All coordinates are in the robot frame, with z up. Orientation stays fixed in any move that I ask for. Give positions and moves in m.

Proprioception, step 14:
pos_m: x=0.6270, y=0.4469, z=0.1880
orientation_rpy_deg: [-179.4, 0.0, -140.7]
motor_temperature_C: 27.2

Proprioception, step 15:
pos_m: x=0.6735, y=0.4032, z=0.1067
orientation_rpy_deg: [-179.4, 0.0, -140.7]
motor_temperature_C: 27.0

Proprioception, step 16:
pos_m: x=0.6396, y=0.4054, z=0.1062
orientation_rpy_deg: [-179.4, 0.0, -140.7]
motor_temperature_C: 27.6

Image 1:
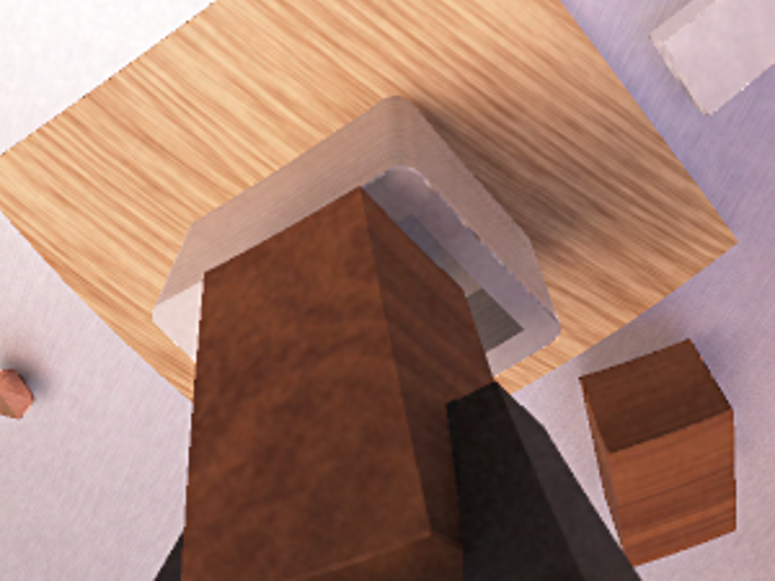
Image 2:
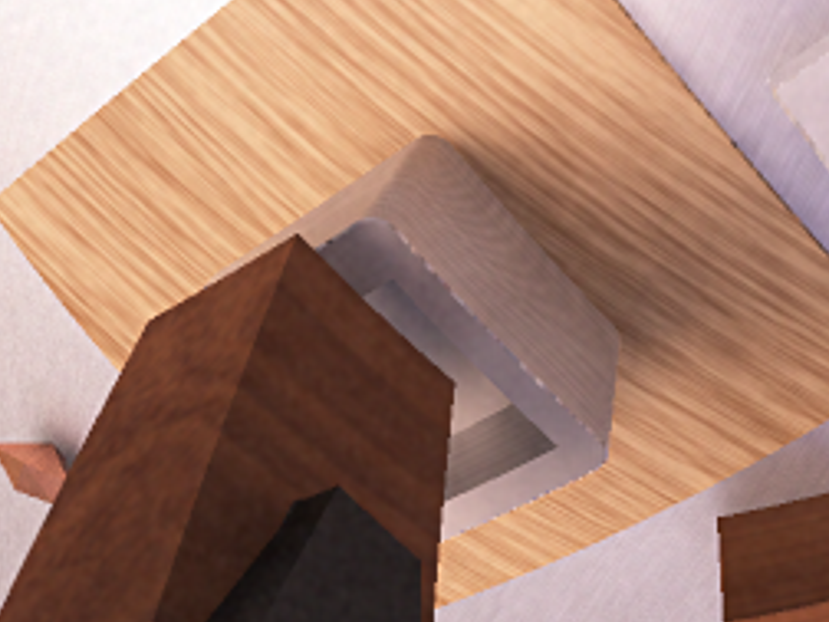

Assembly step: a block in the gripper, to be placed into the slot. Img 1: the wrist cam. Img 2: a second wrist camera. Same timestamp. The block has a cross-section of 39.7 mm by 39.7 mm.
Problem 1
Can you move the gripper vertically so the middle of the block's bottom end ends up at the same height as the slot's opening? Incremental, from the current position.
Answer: x=0.0000, y=0.0000, z=-0.0099

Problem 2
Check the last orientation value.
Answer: [-179.4, 0.0, -140.7]

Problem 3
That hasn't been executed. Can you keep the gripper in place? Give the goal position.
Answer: x=0.6396, y=0.4054, z=0.1062
